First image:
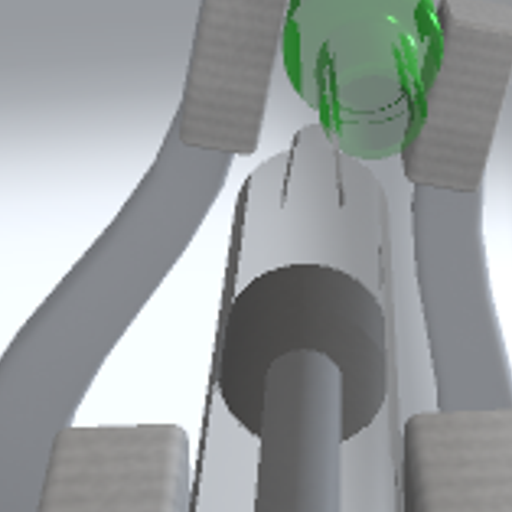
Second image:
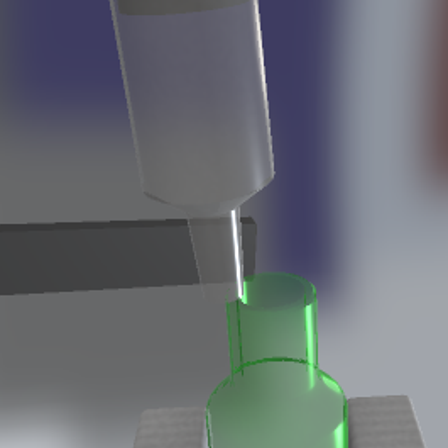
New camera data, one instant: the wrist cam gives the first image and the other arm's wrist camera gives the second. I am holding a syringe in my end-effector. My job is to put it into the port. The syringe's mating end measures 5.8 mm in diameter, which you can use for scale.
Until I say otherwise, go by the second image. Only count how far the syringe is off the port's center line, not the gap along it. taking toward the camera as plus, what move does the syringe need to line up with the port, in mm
-3 mm
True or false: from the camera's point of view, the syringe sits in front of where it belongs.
True
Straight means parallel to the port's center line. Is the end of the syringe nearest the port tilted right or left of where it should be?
right
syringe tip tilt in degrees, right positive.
3
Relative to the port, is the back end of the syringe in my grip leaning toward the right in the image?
No
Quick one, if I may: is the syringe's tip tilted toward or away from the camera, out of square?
Away
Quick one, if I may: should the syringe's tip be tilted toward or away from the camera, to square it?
Toward
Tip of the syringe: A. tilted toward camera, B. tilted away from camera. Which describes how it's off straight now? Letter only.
B
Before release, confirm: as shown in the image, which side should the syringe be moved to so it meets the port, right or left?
Right
